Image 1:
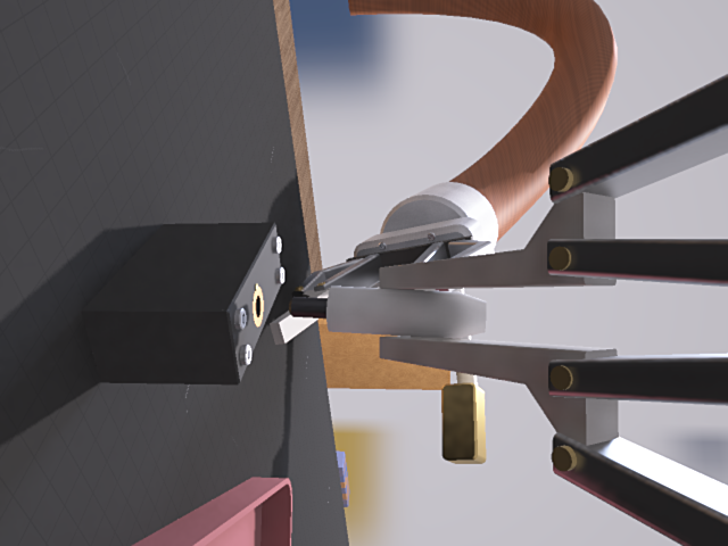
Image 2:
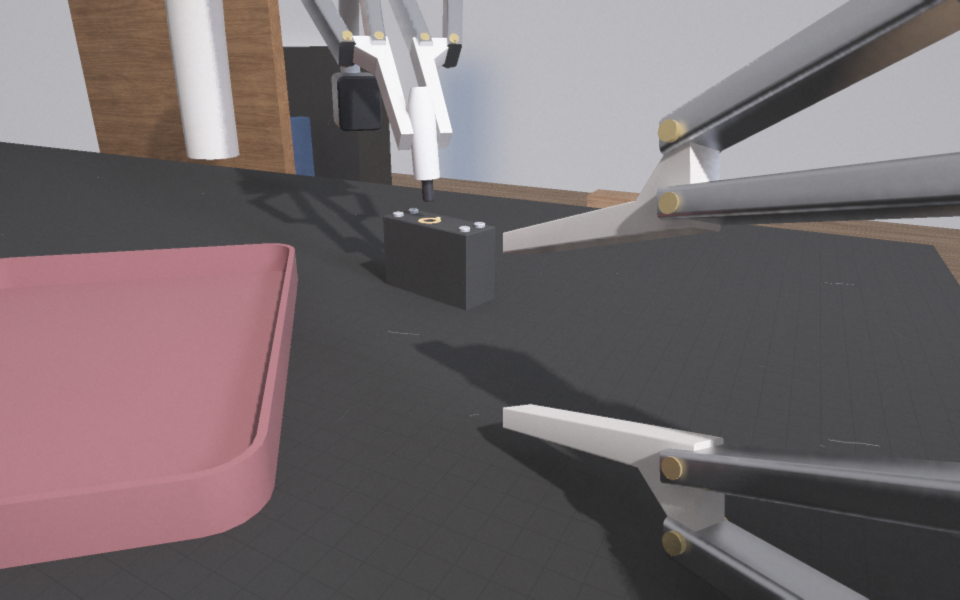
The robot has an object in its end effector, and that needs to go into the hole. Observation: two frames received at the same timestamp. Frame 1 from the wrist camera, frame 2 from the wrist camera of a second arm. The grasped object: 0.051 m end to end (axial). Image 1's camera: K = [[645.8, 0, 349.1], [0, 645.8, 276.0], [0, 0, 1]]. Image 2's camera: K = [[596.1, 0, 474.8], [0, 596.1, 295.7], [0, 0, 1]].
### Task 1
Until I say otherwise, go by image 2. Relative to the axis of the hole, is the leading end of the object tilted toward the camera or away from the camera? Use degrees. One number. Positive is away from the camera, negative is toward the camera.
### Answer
-2

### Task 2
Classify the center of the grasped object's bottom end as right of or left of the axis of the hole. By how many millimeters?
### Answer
0 mm

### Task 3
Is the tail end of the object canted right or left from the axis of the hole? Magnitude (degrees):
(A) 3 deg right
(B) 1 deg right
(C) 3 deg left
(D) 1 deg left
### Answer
C

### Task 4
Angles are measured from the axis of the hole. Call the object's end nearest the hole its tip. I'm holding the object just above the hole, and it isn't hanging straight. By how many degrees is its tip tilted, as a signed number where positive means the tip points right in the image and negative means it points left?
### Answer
3°

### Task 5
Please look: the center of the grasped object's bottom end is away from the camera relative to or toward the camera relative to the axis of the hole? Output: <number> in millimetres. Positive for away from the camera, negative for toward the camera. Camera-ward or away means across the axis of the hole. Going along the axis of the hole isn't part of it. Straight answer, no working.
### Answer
1
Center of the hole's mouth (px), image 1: x=258, y=306
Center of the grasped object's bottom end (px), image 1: x=290, y=306
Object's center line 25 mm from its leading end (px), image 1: x=383, y=311
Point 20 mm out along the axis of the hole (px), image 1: x=331, y=306
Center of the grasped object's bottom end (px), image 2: x=428, y=201
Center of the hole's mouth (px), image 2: x=429, y=220
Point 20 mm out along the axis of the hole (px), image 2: x=428, y=178
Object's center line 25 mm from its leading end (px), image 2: x=424, y=147
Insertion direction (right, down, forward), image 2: [-0.01, 0.94, 0.35]
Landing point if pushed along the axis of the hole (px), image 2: x=429, y=220
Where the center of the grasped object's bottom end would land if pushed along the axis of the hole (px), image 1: x=257, y=306
